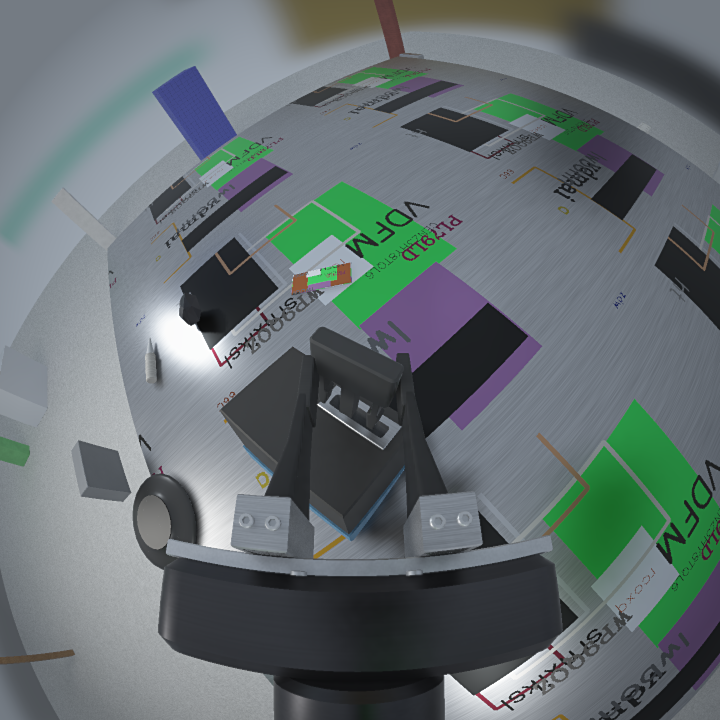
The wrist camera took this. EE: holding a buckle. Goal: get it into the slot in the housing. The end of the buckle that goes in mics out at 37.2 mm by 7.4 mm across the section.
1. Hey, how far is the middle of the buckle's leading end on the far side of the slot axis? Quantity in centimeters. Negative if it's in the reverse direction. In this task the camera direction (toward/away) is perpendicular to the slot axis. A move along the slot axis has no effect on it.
-0.03
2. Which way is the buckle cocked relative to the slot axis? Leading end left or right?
left
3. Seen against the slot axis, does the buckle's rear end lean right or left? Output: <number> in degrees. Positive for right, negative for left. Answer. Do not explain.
6
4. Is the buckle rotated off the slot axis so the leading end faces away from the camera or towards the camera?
away
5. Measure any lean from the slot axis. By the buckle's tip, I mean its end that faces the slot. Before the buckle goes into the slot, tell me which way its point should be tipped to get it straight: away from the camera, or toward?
Toward
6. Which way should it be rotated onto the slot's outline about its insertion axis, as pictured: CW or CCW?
CW
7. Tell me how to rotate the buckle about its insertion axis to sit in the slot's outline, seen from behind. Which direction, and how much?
Clockwise, 9 degrees
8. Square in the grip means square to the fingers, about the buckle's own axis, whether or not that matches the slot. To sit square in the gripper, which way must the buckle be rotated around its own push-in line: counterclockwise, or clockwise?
It must be rotated counterclockwise, by 29 degrees.
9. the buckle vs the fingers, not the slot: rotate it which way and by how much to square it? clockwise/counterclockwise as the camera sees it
counterclockwise, 29°
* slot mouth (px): (358, 415)
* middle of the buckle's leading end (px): (348, 410)
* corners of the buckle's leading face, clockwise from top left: (326, 391), (378, 419), (372, 429), (318, 400)
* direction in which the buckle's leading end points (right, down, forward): [-0.09, 0.58, 0.81]
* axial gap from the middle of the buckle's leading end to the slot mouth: 0.69 cm
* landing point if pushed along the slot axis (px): (349, 416)
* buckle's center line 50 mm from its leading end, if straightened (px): (342, 348)
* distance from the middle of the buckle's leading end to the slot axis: 0.53 cm
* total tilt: 8°
